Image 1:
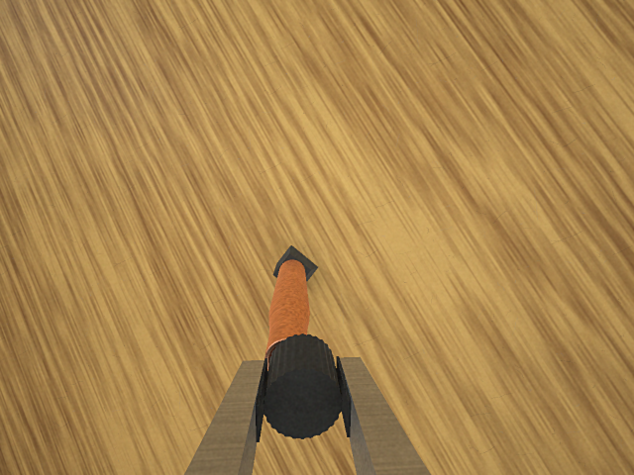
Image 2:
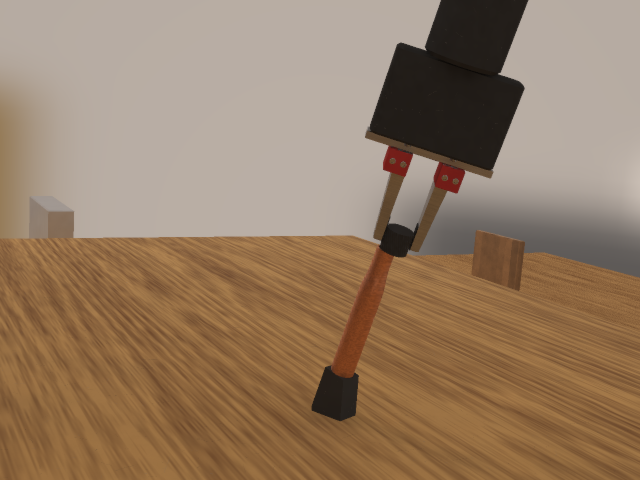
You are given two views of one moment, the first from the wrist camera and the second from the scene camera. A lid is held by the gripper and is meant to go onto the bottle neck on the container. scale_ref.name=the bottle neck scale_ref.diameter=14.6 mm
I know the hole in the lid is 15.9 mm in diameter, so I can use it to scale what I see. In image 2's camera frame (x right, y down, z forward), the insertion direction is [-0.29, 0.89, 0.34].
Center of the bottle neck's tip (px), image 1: (286, 359)
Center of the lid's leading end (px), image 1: (301, 363)
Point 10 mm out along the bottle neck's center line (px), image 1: (285, 379)
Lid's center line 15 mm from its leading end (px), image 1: (302, 397)
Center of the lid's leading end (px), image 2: (393, 250)
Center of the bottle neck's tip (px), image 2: (386, 248)
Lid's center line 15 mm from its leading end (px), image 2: (399, 233)
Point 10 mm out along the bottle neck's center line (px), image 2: (390, 236)
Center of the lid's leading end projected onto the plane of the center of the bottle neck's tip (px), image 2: (392, 251)
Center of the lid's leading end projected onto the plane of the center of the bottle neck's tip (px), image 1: (301, 362)
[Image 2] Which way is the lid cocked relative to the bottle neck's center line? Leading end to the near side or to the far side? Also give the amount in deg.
Far side, 1.6°
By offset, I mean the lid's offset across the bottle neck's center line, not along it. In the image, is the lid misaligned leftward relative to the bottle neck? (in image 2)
No
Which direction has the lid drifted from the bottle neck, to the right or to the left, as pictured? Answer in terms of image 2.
It has drifted to the right.
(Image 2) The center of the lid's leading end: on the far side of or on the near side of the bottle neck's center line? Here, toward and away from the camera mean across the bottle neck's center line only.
Near side
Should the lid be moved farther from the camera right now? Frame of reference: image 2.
Yes
